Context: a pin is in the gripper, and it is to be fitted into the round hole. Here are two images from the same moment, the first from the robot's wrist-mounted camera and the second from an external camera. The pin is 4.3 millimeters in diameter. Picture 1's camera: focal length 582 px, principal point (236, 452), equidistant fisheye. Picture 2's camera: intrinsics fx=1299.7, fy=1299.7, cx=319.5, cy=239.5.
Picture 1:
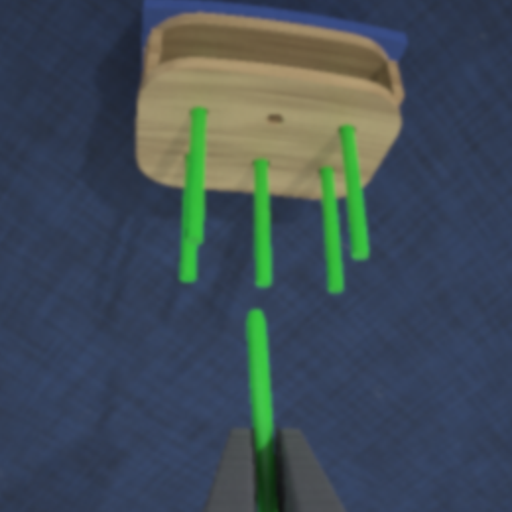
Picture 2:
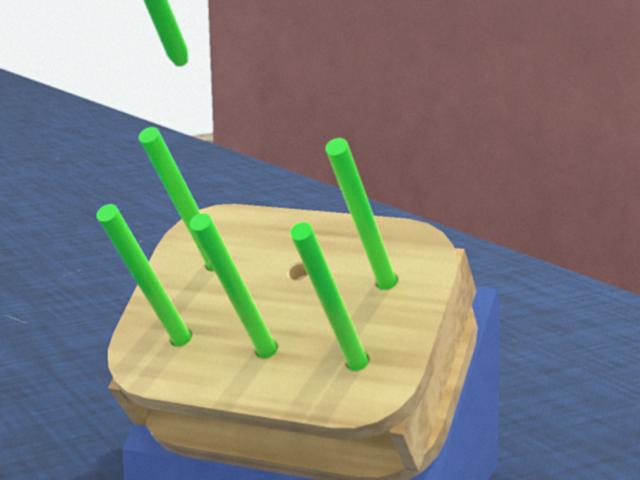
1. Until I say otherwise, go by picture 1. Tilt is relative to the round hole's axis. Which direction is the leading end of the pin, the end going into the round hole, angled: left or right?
left

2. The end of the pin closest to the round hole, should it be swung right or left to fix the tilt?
It should be swung right.

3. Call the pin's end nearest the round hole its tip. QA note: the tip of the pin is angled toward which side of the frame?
Left

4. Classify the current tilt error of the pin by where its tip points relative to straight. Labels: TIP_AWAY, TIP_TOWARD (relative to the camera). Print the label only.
TIP_TOWARD

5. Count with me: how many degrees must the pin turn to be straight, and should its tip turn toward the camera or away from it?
1.9 degrees, away from the camera.

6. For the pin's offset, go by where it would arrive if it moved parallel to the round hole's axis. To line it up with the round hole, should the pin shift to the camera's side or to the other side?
the other side

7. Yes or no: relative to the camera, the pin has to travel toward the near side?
No

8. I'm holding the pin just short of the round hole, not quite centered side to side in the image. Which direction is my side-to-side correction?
Rightward.

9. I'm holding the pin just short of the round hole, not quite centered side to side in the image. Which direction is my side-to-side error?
Leftward.
